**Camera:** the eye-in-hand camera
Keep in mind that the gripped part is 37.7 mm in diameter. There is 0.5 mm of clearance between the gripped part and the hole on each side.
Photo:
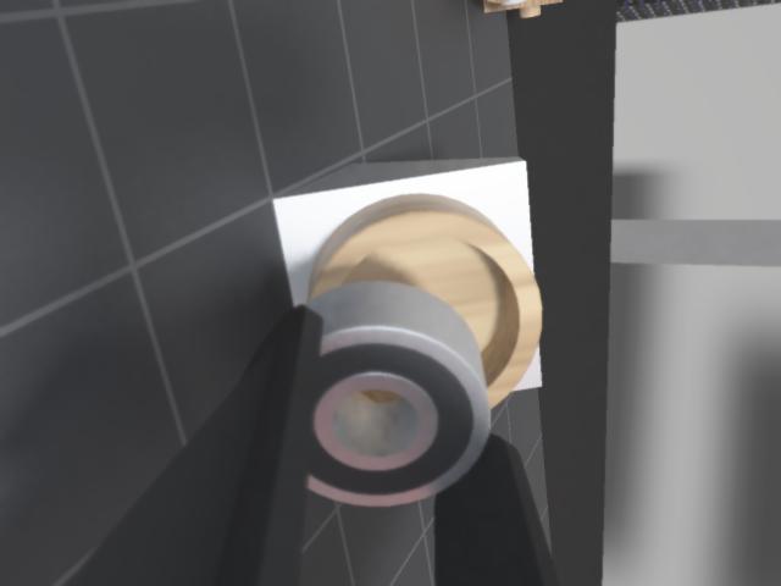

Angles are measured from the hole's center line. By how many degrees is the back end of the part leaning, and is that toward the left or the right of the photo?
7°, toward the left.
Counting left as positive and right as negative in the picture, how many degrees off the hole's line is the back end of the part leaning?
7°
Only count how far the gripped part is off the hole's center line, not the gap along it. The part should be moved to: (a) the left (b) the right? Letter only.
b
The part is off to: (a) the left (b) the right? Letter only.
a
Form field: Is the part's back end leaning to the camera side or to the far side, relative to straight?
The back end leans 9° to the far side.
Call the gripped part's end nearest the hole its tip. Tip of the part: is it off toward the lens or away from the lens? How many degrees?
Toward the lens, 9°
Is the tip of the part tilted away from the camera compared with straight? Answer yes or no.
no
